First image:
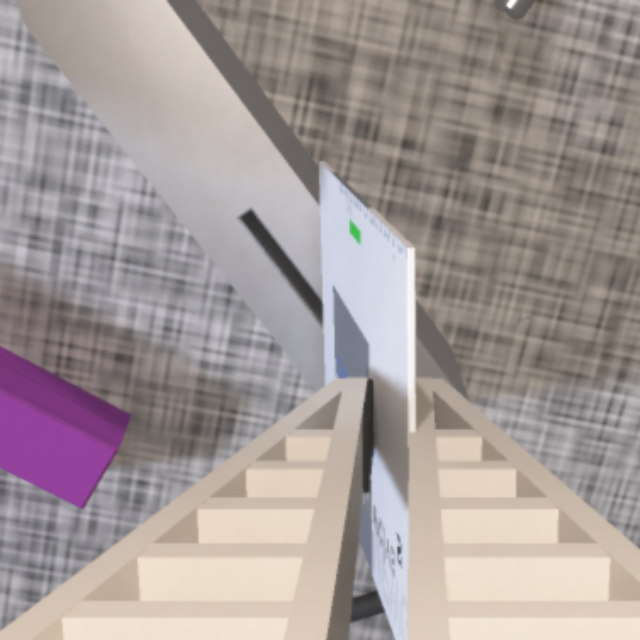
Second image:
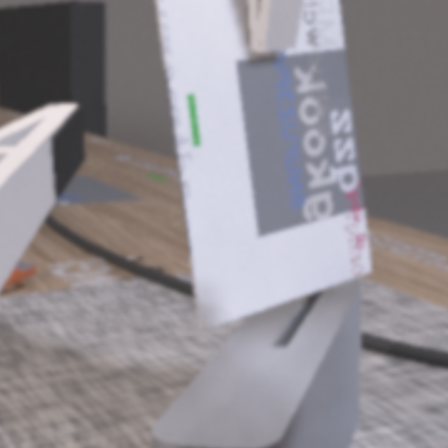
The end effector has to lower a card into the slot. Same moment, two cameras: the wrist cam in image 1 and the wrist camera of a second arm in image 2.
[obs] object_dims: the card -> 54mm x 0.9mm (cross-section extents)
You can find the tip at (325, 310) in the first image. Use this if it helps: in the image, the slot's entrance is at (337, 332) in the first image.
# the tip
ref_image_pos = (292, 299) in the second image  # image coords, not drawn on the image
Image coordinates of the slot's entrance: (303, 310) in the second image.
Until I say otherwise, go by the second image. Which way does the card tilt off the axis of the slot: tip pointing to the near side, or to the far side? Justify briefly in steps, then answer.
If it were straight, the card would be seen about 75° from end-on
It's seen about 77° from end-on
Its tail end leans 77 - 75 = 2° to the far side, so its tip points to the near side
Answer: Near side
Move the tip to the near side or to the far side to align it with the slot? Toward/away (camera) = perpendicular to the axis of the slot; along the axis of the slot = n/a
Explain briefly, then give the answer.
The second image: tip at (292, 299), slot at (303, 310)
The first image: tip at (325, 310), slot at (337, 332)
Let g be the gap along the axis, d the offset away from the second image's camera, and s the offset to the right in the second image
s ≈ -2.7 mm
In the second image it looks 2.6 mm out along the axis: 0.96 g + 0.27 d = 2.6
In the first image it looks -1.9 mm across the axis (right is positive): 0.7 d - 0.72 s = -1.9
Solving: g = 4.3 mm, d = -5.5 mm
Answer: Far side
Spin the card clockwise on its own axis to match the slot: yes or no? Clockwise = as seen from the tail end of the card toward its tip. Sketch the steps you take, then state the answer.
Across its tip, its midline runs from (206, 329) to (366, 273)
Matched to the slot, that would run from (268, 330) to (312, 273)
So it's rolled about 35° clockwise
Answer: No
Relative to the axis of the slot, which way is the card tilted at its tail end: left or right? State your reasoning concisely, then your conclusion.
Tip at (292, 299)
50 mm back along its center line: (265, 83)
If it were straight, that would be at (294, 82)
The difference has a component of 29.1 px left
At about 4.41 px/mm, that's 29.1 / 4.41 = 6.6 mm
Its tail end leans asin(6.6 / 50) = 8° that way, so its tip points right
Answer: Left
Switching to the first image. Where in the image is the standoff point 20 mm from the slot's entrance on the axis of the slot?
(338, 369)
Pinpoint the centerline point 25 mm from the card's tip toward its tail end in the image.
(343, 345)
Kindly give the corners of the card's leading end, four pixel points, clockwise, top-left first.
(318, 169), (324, 168), (331, 442), (326, 443)
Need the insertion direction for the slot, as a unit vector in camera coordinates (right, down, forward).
[-0.07, -0.37, 0.93]
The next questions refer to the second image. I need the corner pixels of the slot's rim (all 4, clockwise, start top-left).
(318, 282), (328, 282), (285, 346), (273, 345)
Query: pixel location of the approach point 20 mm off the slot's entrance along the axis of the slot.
(304, 227)
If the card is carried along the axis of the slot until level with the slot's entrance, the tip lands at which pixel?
(292, 317)
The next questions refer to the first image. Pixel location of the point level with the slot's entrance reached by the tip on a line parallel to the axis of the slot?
(325, 303)
